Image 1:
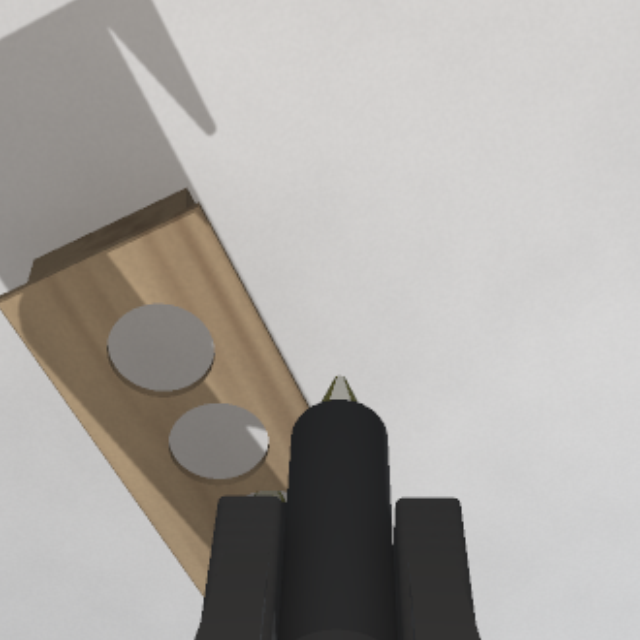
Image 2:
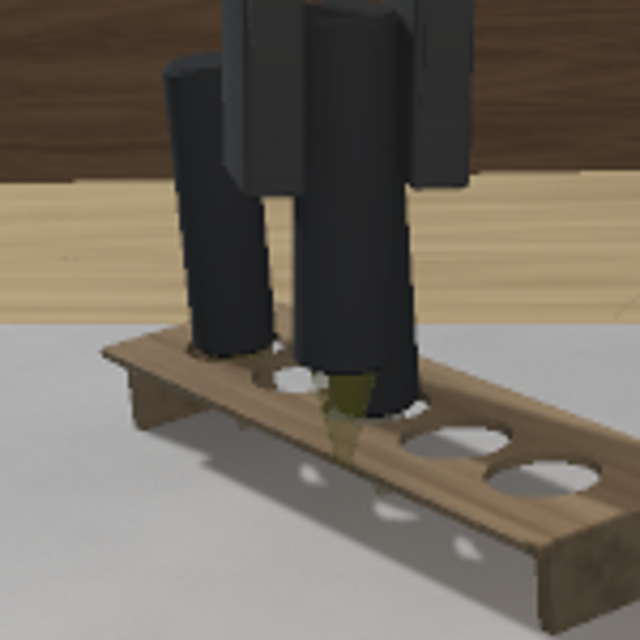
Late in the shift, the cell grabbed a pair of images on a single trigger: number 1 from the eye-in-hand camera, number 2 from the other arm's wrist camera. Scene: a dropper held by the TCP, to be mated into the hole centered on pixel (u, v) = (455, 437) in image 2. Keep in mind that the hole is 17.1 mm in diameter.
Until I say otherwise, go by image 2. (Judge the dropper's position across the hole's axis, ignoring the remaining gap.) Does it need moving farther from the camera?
Yes.
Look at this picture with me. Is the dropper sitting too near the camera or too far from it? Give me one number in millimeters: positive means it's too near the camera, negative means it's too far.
+19 mm
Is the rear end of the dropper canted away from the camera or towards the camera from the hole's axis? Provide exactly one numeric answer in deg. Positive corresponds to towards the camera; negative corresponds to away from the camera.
-1
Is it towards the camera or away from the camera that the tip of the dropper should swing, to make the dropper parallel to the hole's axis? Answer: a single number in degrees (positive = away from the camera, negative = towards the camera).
1
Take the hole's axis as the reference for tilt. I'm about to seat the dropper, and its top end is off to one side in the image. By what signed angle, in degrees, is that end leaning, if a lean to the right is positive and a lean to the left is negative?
5°
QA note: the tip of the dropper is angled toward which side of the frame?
Left
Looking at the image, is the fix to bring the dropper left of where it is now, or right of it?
The fix is to bring it right.
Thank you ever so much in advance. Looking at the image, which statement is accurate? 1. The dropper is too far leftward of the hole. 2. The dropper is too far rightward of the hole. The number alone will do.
1
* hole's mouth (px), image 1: [218, 445]
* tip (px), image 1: [339, 380]
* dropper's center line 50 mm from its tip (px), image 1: [337, 595]
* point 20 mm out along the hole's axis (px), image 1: [218, 519]
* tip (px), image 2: [343, 464]
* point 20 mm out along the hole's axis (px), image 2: [447, 311]
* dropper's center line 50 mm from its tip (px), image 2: [345, 116]
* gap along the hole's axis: 5 mm
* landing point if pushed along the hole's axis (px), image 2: [345, 494]
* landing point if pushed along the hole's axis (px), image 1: [337, 365]
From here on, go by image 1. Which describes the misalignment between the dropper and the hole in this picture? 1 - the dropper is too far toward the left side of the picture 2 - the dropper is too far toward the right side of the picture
2
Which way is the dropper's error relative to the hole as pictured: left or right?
Right
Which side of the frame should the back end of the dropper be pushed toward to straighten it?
Right
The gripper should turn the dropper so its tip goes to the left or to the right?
So the tip goes to the left.
